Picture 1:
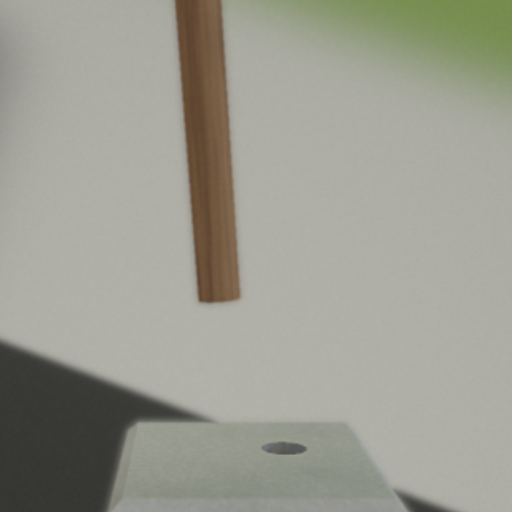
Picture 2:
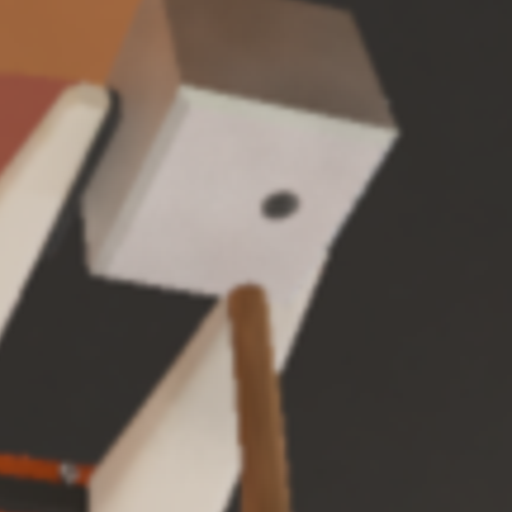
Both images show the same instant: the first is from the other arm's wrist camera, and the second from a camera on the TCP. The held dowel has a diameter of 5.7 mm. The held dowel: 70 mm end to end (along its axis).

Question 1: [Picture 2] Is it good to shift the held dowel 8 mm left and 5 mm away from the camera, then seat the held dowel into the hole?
No. That move goes the wrong way. Tilt the held dowel's back end 5 degrees right, pivoting on its leading end. Shift the held dowel 8 mm right and 5 mm away from the camera. Then slide it straight in.
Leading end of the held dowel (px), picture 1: (219, 299)
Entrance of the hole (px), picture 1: (284, 448)
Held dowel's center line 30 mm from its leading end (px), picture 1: (201, 54)
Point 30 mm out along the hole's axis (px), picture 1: (290, 224)
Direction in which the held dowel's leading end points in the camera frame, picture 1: [0.08, 0.95, 0.30]
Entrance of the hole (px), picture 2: (280, 205)
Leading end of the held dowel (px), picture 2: (247, 296)
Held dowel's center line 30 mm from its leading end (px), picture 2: (263, 475)
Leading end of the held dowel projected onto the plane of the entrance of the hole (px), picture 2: (225, 195)
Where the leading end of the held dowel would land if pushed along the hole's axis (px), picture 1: (218, 448)
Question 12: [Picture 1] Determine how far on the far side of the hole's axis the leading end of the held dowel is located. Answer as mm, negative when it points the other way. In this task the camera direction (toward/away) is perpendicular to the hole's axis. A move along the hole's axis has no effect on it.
-1
